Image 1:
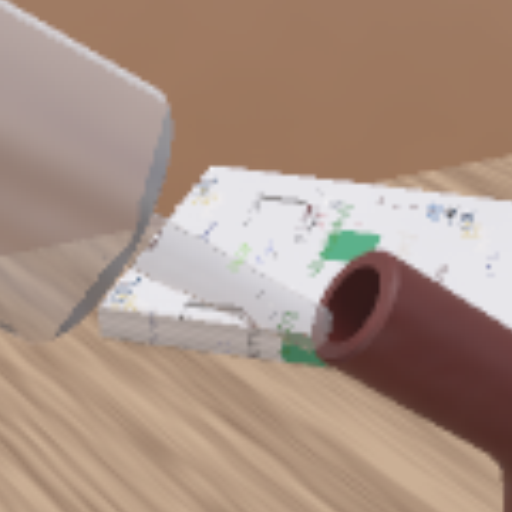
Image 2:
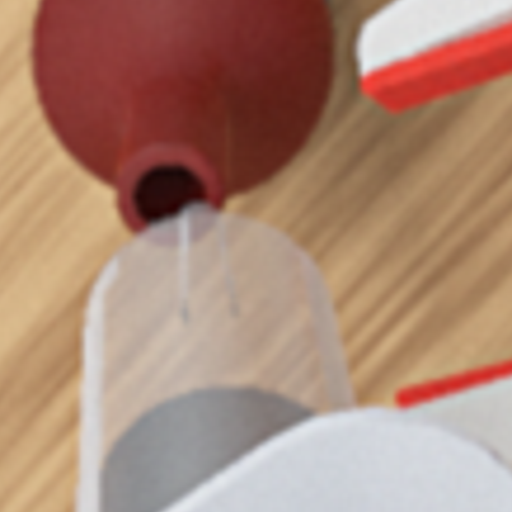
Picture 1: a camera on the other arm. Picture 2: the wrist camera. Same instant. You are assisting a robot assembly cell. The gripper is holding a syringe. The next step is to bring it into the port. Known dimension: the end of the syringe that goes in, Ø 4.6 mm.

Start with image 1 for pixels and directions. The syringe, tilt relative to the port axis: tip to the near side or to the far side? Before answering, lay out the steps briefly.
If it were straight, the syringe would be seen about 60° from end-on
It's seen about 58° from end-on
Its tail end leans 60 - 58 = 2° to the near side, so its tip points to the far side
Answer: Far side
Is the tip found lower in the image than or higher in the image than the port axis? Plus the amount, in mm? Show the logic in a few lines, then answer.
Tip at (316, 329), port at (351, 304)
Gap along the axis ≈ 2.1 mm
Pushed straight in, it lands at (335, 340)
Its miss has a component of 39.2 px toward the bottom of the picture
Scale that way ≈ 12.31 px/mm
Offset = 39.2 / 12.31 = 3.2 mm
Answer: 3.2 mm lower
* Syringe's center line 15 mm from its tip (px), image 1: (165, 252)
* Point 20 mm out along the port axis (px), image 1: (152, 186)
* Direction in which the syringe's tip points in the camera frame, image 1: [0.73, 0.39, 0.56]
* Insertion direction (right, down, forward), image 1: [0.74, 0.43, 0.52]
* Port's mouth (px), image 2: (170, 197)
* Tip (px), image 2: (201, 221)
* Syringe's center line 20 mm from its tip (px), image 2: (209, 317)
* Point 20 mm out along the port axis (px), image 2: (161, 291)
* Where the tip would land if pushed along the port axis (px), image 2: (201, 212)
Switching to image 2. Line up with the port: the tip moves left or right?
Left
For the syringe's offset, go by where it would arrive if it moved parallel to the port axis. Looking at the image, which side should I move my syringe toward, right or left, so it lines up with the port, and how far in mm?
Left, 3.0 mm
